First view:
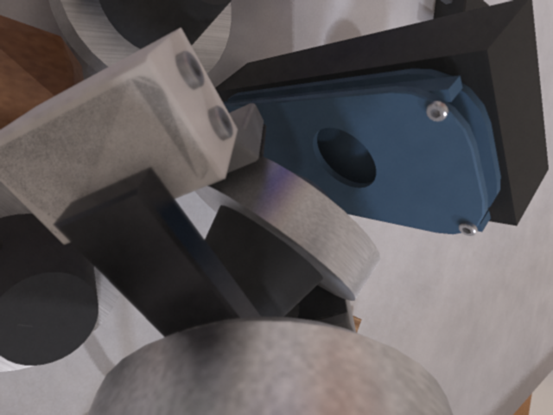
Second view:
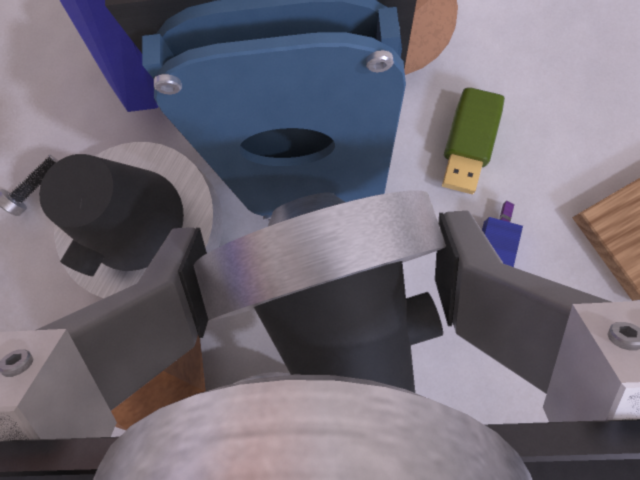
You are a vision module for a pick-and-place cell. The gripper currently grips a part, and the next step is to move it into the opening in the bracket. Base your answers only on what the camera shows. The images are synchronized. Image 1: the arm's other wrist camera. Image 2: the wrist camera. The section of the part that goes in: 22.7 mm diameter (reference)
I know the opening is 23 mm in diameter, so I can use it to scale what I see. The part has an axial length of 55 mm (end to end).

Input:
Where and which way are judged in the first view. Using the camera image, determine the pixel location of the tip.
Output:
(309, 189)

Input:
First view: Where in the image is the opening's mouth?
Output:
(343, 159)

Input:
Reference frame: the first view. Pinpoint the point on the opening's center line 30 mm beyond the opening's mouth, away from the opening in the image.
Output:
(281, 226)

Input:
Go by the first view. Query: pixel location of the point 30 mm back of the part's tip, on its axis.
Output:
(251, 269)

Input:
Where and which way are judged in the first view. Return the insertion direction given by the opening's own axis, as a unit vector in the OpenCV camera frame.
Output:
[0.63, -0.66, 0.40]

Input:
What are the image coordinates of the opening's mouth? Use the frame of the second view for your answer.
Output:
(287, 148)

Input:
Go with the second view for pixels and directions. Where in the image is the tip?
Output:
(303, 204)

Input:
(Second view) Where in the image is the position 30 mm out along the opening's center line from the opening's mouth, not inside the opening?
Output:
(295, 273)

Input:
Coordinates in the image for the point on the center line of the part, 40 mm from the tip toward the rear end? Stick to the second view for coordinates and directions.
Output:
(352, 363)

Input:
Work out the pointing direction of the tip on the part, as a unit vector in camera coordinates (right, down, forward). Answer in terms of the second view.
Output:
[-0.30, -0.95, 0.12]

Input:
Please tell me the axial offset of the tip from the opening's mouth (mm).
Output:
12.4 mm

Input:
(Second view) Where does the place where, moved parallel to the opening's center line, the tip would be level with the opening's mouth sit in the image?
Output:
(300, 156)

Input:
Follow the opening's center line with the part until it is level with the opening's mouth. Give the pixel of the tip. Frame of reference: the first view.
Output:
(332, 164)

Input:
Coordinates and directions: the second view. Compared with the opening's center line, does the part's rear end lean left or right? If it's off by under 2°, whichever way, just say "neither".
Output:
right

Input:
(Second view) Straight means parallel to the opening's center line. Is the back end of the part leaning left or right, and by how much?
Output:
Right, 13°

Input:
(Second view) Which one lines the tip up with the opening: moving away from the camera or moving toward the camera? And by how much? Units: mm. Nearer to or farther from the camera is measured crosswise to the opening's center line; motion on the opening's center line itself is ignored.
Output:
toward, 5.4 mm

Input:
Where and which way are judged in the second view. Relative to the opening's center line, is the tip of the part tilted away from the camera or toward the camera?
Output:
toward

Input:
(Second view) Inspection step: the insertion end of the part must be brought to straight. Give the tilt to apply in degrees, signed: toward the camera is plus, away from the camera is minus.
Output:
-4°

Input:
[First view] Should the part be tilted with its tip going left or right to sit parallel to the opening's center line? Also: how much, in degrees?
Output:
right, 7°

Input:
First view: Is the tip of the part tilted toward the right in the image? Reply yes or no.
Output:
no
